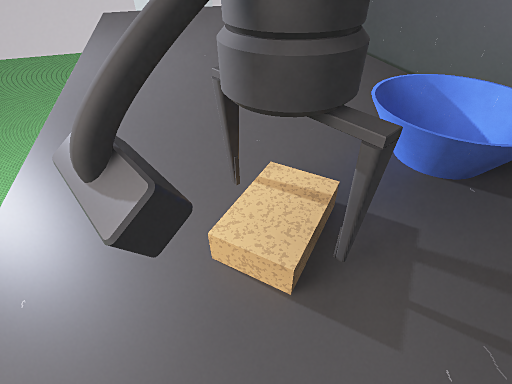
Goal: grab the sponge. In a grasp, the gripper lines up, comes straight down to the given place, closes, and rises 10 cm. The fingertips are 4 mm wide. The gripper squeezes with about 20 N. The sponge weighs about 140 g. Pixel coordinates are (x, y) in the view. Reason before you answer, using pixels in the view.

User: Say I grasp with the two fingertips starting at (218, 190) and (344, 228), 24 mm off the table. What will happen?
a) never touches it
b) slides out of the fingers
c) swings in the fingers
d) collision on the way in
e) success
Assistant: Way in: clear.
The fingers overlap it by 4 mm from their tips.
Width at the pads: 64 mm
Once gripped, the pads press on it head-on.
Weight: about 140 g
Center of mass: (279, 217), 2 mm horizontally from the middle of where it's gripped
The pads can hold that.
Answer: e
